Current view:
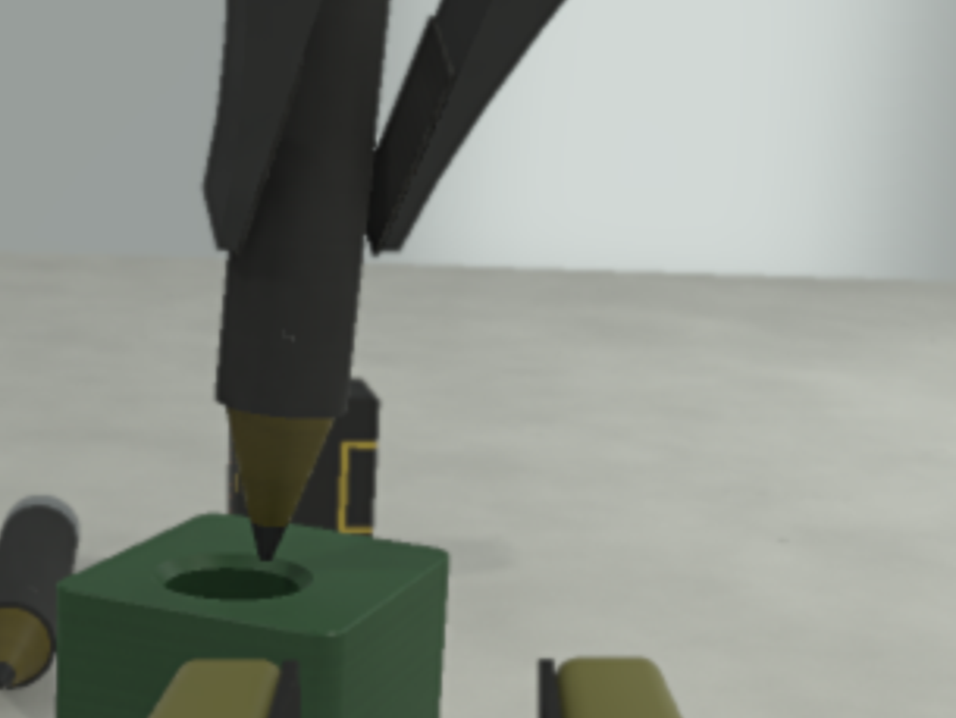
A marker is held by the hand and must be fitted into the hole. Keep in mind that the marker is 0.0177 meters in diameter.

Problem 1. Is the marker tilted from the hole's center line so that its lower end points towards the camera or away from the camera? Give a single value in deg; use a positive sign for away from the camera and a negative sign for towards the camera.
-0.9

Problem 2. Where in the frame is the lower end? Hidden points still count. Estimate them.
[265, 560]

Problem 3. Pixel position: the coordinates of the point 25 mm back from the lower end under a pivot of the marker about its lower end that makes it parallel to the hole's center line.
[272, 379]

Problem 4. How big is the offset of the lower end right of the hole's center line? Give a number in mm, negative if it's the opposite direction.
+4.3

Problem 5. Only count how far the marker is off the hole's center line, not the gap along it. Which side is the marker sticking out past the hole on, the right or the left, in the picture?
right

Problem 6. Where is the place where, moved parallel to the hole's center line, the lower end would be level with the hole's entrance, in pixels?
[265, 569]

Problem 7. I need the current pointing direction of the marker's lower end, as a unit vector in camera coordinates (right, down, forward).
[-0.12, 0.97, 0.23]

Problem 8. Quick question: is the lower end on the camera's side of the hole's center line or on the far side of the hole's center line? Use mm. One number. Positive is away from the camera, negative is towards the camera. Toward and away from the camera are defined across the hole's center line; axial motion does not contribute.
+3.5

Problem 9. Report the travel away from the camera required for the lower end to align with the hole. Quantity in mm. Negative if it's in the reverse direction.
-3.5

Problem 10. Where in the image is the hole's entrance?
[232, 575]

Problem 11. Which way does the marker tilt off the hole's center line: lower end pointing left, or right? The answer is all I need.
left

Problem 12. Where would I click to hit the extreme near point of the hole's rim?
[231, 596]

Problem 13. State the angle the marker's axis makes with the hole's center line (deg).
3.5
